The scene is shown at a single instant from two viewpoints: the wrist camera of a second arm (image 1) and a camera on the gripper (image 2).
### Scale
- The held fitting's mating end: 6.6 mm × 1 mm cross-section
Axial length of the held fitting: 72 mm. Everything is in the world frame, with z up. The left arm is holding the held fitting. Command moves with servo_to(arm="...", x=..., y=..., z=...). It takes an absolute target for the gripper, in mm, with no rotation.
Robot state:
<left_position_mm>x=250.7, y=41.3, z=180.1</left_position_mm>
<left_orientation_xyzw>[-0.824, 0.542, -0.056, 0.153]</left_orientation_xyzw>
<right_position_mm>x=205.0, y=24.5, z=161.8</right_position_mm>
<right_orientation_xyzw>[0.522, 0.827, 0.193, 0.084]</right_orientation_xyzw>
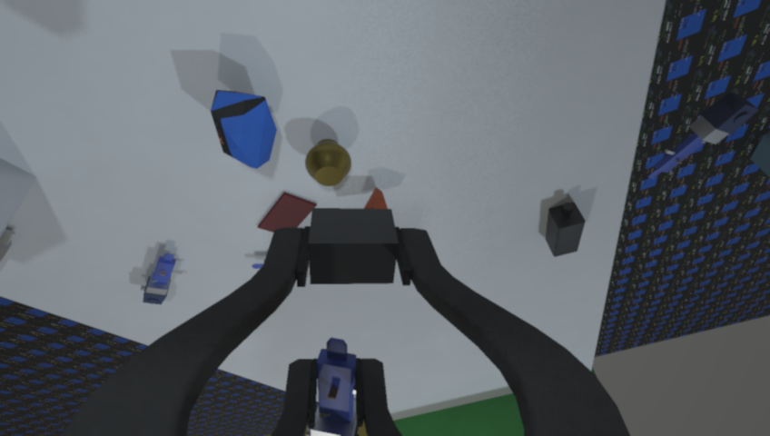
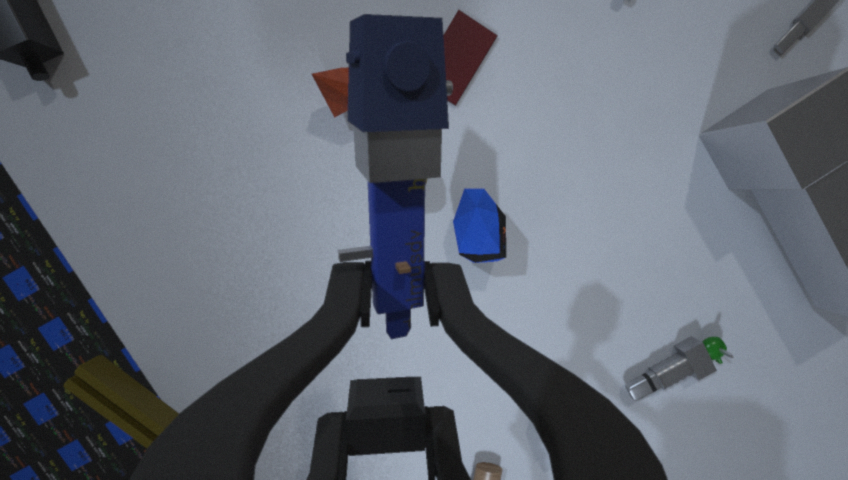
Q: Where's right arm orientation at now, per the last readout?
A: [0.522, 0.827, 0.193, 0.084]
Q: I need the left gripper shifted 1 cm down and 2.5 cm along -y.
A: servo_to(arm="left", x=250.7, y=16.3, z=170.1)
